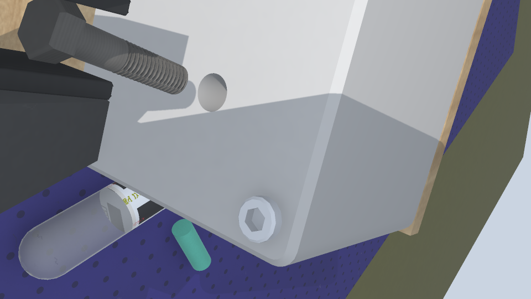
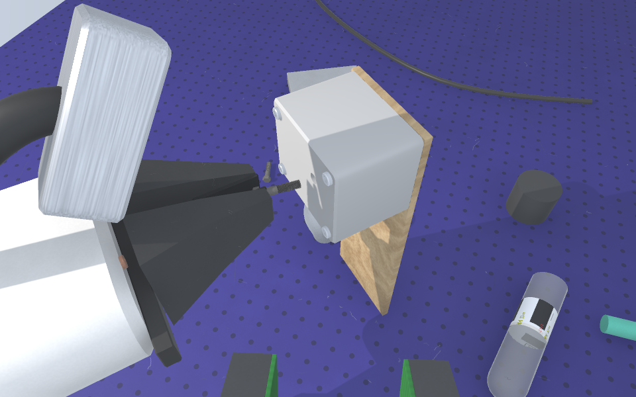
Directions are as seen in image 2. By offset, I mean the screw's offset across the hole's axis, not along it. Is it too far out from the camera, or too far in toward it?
Too far out from the camera, 1 mm.
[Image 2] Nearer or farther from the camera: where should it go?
nearer
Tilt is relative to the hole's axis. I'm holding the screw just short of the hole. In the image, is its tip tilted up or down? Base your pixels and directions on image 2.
Down
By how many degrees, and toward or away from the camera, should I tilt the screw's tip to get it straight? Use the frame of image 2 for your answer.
6 degrees, away from the camera.
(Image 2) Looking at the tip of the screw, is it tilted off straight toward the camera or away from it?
Toward
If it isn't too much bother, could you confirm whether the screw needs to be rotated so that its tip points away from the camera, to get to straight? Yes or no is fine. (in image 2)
Yes
